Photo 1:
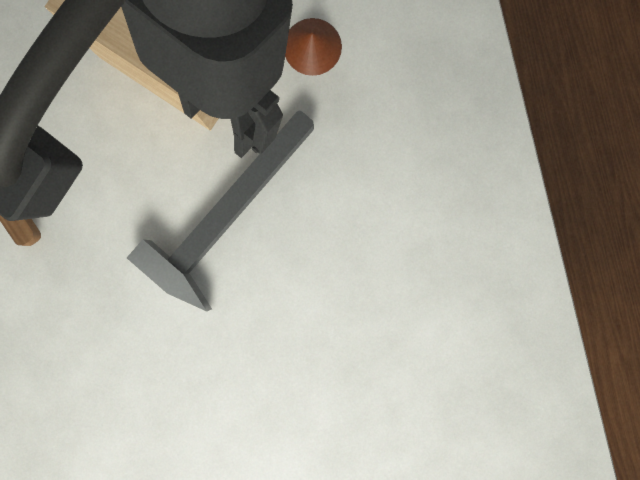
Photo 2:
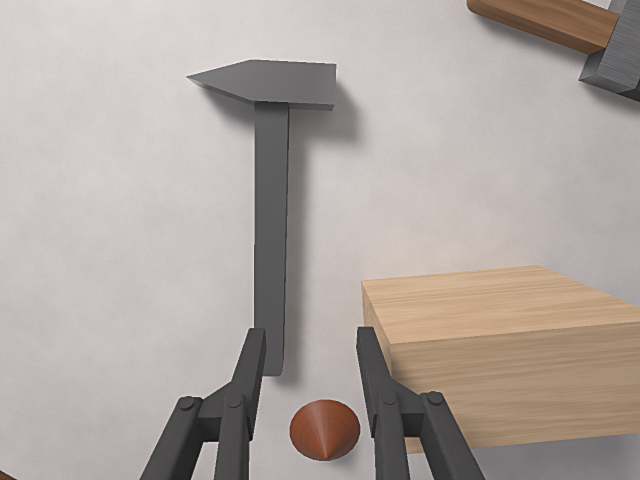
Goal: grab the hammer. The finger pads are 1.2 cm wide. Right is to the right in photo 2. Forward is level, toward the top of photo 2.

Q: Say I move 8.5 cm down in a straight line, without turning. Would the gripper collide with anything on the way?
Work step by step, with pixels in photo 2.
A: Path of the gripper's tip: [311, 338] to [311, 277]
Height above the table: 8.5 cm to 0.0 cm
After 2.7 cm, a finger hits the block at [391, 367].
Answer: Yes.
